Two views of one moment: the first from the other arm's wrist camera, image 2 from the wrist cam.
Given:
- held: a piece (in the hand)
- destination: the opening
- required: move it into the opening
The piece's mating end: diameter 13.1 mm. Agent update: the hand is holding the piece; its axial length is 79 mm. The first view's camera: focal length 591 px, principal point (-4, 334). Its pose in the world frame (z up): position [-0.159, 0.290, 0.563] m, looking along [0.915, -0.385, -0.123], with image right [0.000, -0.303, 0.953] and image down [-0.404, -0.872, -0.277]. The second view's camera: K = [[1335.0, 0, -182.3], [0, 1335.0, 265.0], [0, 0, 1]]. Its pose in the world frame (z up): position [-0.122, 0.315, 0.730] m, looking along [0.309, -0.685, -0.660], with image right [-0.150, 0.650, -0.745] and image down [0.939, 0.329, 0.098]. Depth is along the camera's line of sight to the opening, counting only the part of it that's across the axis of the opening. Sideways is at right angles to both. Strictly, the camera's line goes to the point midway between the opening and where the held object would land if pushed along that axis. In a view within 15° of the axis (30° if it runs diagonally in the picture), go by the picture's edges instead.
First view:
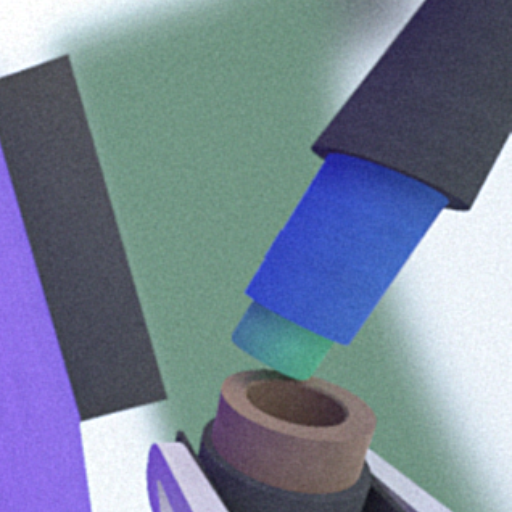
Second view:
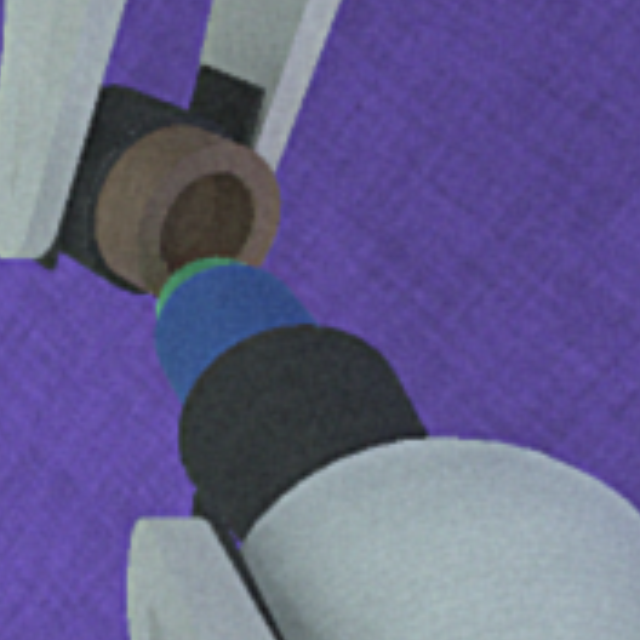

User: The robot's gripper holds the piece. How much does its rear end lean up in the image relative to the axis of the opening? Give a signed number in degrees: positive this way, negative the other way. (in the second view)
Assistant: -11
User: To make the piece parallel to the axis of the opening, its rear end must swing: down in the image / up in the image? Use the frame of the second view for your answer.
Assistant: up
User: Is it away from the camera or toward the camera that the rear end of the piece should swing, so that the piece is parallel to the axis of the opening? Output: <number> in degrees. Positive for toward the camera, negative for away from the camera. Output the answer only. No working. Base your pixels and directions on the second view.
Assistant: -20
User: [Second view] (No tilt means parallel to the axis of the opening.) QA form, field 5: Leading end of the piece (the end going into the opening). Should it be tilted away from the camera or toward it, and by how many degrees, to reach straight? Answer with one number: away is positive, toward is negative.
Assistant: -20°
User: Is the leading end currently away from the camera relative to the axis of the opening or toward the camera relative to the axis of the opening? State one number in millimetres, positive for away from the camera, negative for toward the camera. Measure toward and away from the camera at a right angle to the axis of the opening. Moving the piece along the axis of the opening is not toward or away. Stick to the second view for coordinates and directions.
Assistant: +4.0
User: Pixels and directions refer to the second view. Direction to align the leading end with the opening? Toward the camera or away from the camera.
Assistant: toward
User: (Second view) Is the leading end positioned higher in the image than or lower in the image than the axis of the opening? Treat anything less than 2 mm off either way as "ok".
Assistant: lower
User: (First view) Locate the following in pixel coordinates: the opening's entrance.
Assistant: (295, 401)
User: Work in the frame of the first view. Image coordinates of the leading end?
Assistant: (267, 358)
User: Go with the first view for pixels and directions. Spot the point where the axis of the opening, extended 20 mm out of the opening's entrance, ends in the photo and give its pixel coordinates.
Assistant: (329, 270)
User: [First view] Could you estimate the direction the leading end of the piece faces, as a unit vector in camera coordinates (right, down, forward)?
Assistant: [-0.40, 0.86, 0.32]
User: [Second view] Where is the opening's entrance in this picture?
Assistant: (209, 228)
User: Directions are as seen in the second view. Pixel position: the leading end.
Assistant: (210, 306)
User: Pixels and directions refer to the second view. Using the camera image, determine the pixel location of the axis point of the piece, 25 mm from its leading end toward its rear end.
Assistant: (274, 402)
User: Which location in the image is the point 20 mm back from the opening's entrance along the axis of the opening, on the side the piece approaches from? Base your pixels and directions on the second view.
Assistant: (328, 288)
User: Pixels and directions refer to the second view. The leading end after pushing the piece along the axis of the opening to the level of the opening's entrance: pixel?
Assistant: (197, 298)
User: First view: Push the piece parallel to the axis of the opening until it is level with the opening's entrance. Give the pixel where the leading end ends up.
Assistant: (264, 372)
